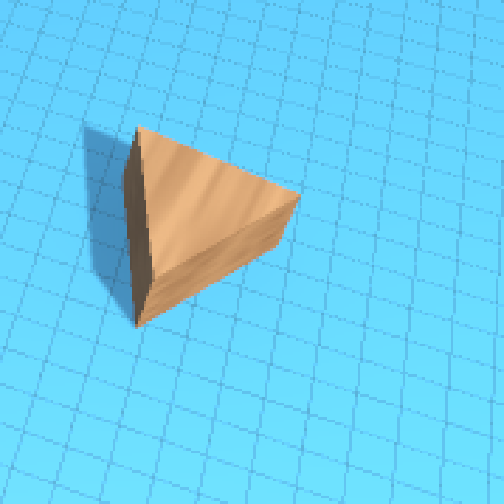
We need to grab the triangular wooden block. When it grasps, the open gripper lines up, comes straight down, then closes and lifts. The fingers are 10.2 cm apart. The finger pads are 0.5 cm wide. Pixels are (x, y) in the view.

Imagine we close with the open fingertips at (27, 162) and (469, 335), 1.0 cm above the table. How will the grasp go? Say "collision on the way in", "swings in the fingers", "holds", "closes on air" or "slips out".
holds
